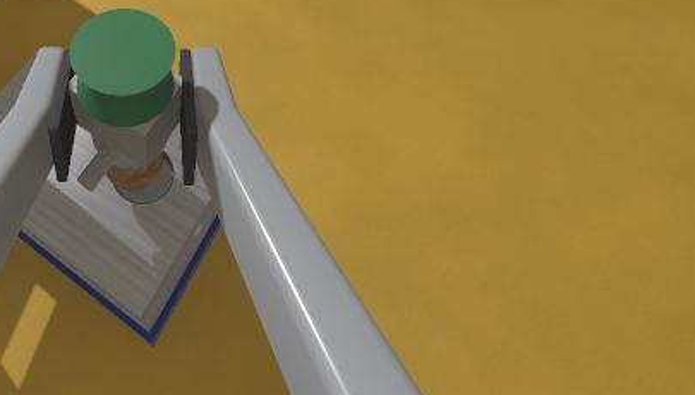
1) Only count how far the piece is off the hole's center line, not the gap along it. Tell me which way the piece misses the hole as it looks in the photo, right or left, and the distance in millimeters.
Left, 2.2 millimeters

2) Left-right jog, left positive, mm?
-2.2 mm

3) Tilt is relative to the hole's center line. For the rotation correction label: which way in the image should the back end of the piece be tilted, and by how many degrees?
Left, 5°

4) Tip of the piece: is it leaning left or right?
Left.

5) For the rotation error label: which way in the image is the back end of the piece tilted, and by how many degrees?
Right, 5°
